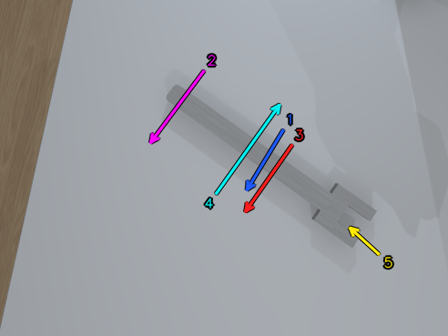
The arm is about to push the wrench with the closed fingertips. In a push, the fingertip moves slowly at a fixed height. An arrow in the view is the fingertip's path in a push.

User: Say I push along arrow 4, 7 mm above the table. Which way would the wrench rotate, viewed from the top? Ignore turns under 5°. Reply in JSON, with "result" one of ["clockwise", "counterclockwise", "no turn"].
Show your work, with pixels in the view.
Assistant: The push goes from [216, 193] to [279, 105].
In the view, it goes mostly up.
The center of mass is at [274, 165].
The push's line passes left of the center of mass.
Pushing up, left of the center of mass, turns it clockwise.
Answer: {"result": "clockwise"}
